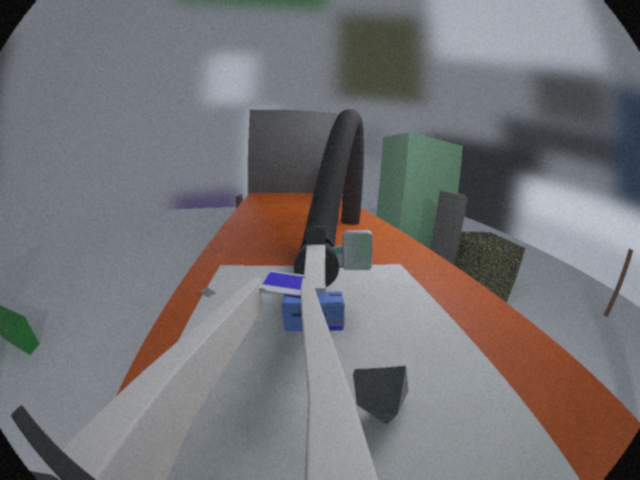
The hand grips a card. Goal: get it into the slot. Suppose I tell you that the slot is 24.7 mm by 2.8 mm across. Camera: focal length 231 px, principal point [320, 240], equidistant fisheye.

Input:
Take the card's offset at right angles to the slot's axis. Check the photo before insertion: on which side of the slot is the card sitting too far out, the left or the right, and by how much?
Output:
The left, 19.6 mm
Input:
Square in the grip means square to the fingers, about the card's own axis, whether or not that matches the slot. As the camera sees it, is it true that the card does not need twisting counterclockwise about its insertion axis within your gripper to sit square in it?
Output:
No
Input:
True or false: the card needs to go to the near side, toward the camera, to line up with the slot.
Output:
False
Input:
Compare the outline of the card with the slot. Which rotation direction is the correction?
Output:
Counterclockwise
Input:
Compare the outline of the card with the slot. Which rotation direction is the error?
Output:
Clockwise
